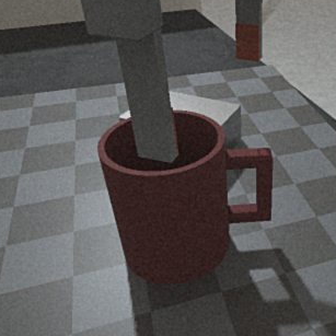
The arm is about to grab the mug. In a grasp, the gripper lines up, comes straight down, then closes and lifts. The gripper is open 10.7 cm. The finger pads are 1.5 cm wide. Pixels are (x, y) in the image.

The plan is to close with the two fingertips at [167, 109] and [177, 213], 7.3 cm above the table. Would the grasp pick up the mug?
Yes.
